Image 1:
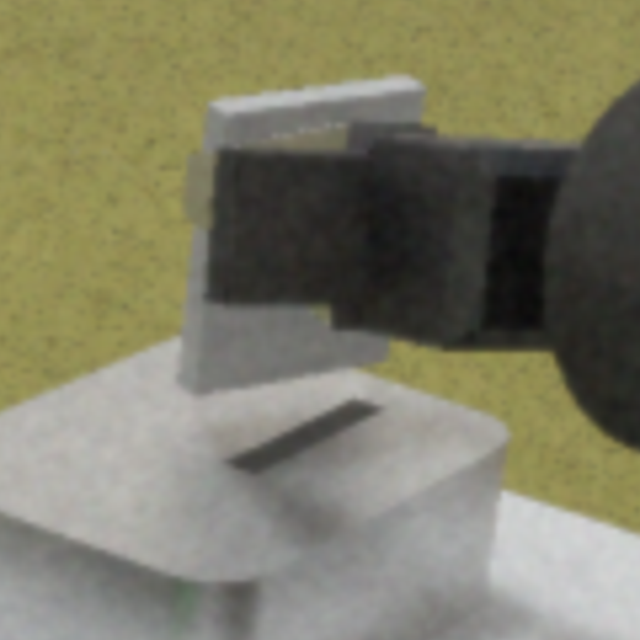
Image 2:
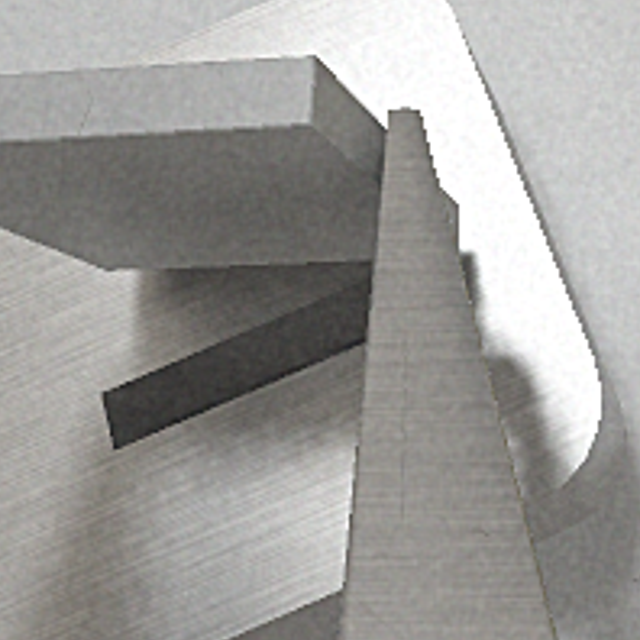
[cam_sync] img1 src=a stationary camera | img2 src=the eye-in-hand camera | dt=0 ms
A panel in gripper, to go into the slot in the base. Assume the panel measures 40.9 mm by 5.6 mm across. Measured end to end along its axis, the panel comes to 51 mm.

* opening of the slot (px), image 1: (306,435)
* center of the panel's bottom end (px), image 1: (283,373)
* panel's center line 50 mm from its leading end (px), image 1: (318,102)
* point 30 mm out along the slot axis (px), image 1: (323,270)
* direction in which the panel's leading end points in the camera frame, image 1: [-0.11, 0.87, 0.48]
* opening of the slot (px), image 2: (280,347)
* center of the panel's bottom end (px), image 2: (282,238)
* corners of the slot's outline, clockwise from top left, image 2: (100,393), (441,246), (461,301), (114,451)
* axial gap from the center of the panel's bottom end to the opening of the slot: 7 mm
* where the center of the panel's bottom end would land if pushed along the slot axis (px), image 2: (301,255)
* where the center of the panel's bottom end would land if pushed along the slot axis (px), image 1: (279,411)

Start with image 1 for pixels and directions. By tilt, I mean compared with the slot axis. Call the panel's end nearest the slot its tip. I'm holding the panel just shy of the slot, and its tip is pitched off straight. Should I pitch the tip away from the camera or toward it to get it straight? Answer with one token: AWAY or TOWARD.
TOWARD

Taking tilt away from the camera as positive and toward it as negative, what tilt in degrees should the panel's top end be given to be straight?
+3.3°

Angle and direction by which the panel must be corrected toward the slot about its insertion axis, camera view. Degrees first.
21.7° counterclockwise

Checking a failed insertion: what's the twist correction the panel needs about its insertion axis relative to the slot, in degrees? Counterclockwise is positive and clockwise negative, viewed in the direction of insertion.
21.7°

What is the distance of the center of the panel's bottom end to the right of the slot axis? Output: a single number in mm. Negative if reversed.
-5

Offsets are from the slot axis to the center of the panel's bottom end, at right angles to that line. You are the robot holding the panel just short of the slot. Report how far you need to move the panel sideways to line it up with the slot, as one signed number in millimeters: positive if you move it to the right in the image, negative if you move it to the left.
+5 mm

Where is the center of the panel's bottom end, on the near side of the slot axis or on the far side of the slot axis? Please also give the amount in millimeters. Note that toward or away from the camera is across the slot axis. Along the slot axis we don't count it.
far side, 9 mm

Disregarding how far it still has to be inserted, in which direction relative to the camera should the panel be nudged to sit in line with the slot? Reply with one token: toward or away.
toward

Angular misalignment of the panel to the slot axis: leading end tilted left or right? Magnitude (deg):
left, 1.3°

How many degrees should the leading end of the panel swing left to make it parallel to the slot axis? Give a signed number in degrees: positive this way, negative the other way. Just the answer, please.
-1.3

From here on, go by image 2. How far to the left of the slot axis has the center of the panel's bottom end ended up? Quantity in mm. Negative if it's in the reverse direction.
-2

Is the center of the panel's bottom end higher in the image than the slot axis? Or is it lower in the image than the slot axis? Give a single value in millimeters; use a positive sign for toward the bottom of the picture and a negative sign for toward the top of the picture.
-11

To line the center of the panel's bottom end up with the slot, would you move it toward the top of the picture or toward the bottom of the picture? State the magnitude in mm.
down, 11 mm
